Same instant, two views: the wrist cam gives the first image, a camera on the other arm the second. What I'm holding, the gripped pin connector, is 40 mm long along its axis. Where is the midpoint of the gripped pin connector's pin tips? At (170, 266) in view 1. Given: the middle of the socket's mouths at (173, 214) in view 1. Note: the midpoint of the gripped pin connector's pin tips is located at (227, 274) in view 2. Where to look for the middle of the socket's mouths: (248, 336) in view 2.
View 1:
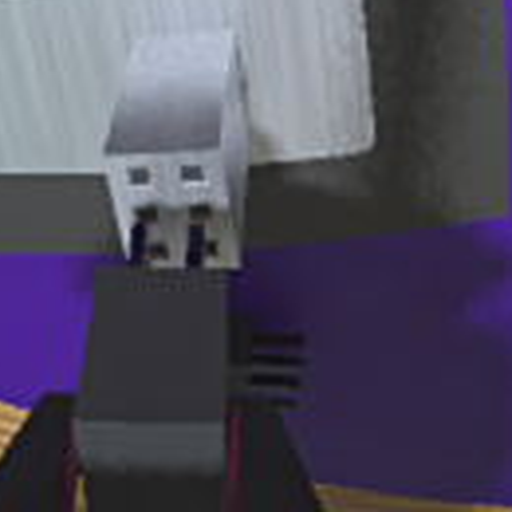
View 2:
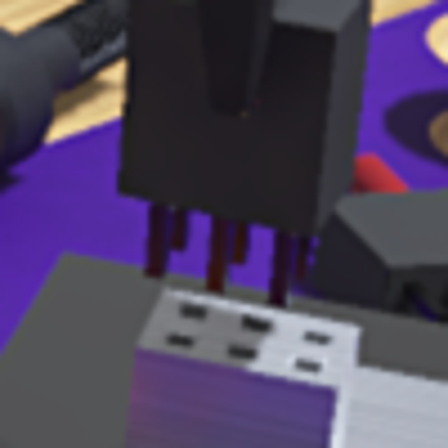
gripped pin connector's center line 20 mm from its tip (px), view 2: (239, 134)
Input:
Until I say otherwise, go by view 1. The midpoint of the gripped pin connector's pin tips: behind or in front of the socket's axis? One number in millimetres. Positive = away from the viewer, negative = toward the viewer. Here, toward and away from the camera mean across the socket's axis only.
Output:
3.6
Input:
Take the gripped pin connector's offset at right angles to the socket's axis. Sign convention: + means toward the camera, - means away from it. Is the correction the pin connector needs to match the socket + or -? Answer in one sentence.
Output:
The correction is +.
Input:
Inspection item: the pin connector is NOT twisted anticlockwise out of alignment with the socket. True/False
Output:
True
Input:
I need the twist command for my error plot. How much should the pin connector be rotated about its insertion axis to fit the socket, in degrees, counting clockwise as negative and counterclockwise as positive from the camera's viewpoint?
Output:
7°
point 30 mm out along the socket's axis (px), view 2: (276, 123)
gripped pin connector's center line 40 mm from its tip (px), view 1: (152, 479)
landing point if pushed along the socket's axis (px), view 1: (175, 231)
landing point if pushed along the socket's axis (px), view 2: (220, 330)
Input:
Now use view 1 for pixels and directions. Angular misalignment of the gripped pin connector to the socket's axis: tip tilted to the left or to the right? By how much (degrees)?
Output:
left, 3°
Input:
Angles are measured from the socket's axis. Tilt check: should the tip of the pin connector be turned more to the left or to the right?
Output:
right
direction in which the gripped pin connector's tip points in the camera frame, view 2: [0.04, 0.90, 0.44]
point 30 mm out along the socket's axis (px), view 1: (148, 355)
